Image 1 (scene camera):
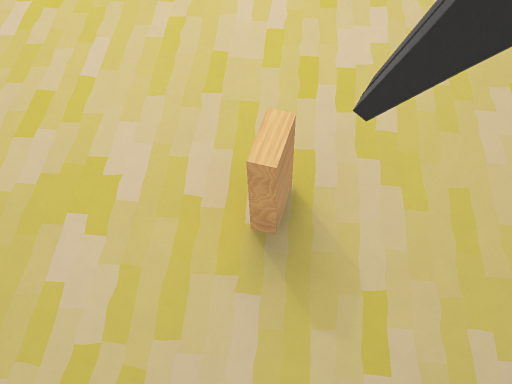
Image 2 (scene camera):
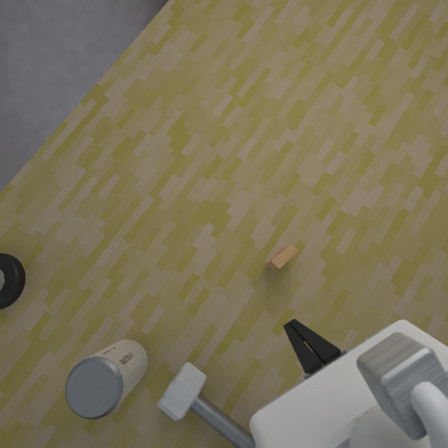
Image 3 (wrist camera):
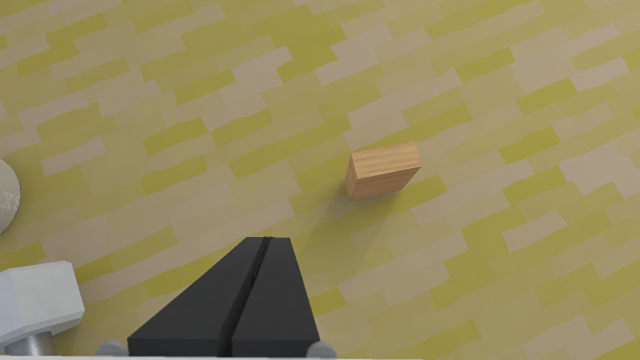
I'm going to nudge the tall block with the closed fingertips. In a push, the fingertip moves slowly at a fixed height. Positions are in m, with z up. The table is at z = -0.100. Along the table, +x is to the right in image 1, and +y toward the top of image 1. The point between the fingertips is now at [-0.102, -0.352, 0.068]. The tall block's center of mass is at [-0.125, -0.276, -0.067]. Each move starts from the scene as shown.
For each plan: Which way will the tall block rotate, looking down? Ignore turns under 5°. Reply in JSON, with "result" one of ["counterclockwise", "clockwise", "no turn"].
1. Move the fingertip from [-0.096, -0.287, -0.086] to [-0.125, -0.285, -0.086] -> {"result": "clockwise"}
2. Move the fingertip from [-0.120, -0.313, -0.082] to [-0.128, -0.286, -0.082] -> {"result": "clockwise"}
